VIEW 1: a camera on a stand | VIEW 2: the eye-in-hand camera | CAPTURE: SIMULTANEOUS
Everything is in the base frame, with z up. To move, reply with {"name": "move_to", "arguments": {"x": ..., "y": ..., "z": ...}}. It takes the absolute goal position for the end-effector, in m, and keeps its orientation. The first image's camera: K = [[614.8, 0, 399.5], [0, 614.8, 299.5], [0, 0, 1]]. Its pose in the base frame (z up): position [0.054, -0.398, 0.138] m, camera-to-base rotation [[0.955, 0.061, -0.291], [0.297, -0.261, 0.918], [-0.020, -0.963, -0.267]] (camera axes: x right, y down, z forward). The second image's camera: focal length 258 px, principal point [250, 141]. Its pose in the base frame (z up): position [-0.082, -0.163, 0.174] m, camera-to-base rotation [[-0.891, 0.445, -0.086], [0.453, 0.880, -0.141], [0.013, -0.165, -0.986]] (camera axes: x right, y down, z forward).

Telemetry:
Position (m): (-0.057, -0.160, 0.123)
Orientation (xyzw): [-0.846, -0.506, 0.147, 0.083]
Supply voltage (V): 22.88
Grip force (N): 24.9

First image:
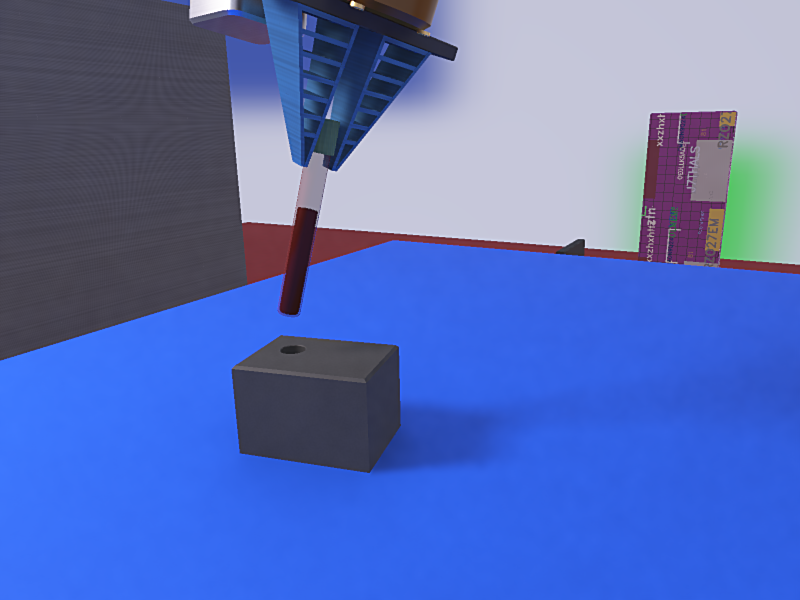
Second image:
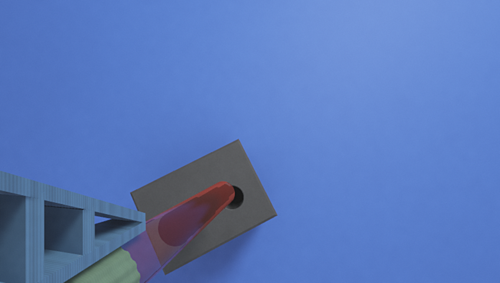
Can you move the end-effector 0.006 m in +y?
{"name": "move_to", "arguments": {"x": -0.057, "y": -0.154, "z": 0.123}}
